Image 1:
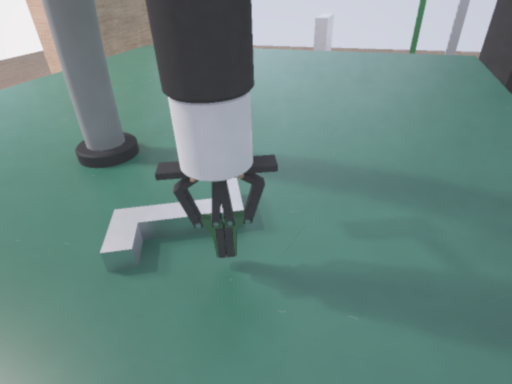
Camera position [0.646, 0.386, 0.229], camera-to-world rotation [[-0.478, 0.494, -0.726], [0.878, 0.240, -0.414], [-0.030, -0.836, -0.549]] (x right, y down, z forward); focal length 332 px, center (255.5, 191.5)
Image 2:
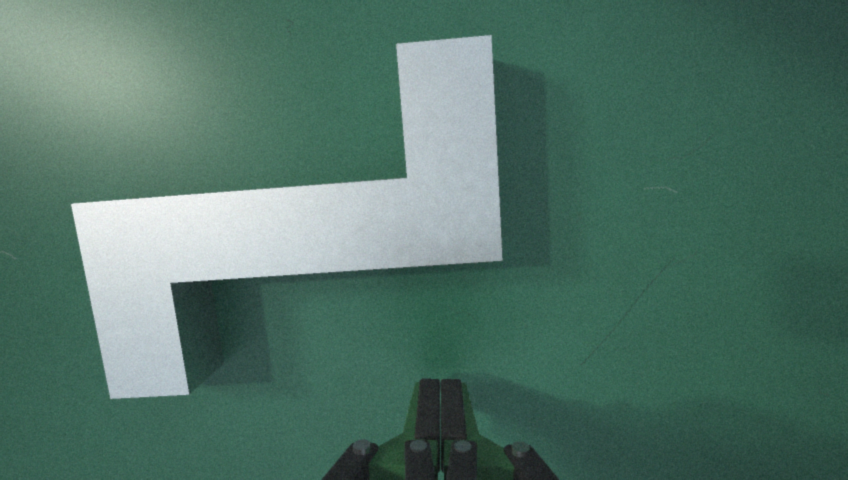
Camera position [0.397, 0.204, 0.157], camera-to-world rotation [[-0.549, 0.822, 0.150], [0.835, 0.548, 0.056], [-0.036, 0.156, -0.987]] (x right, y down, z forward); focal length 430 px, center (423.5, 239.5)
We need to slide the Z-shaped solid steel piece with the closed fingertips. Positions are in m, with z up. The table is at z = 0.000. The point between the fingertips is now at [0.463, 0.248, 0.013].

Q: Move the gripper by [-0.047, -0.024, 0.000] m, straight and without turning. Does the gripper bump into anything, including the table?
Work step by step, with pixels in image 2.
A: Path of the gripper's tip: [440, 394] to [457, 251]
Height above the table: 0.013 m to 0.013 m
After 0.045 m, a finger hits the Z-shaped solid steel piece at [436, 263].
Answer: Yes.
